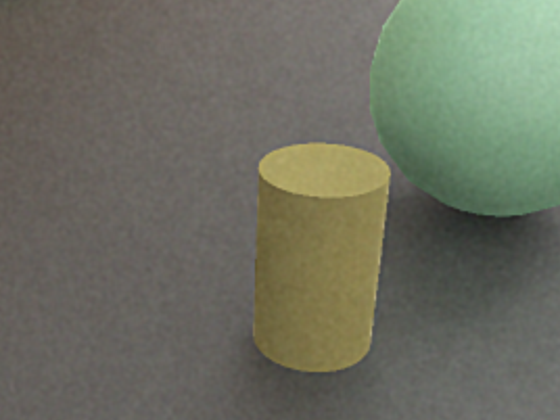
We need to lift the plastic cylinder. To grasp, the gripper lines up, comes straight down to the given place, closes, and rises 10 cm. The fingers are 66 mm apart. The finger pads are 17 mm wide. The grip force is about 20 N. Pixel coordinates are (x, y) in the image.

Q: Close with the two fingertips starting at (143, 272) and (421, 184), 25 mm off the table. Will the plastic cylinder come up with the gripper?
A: Yes
